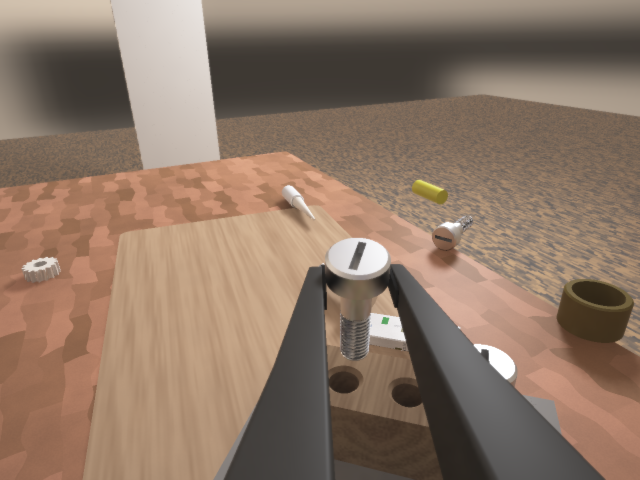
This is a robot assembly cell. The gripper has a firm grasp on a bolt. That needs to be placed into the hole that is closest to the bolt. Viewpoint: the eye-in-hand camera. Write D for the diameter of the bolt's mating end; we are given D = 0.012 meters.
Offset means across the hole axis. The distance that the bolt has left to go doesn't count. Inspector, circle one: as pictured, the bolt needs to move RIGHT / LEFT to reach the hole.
Left

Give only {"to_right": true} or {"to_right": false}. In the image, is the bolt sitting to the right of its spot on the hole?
{"to_right": true}

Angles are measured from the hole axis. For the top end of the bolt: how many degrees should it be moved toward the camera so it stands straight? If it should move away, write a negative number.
-11°

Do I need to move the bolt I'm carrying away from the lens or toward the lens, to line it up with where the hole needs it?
I need to move it away from the lens.

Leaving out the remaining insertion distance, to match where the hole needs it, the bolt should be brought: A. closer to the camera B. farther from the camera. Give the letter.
B

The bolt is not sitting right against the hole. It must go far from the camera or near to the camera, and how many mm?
Far from the camera, by 2 mm.
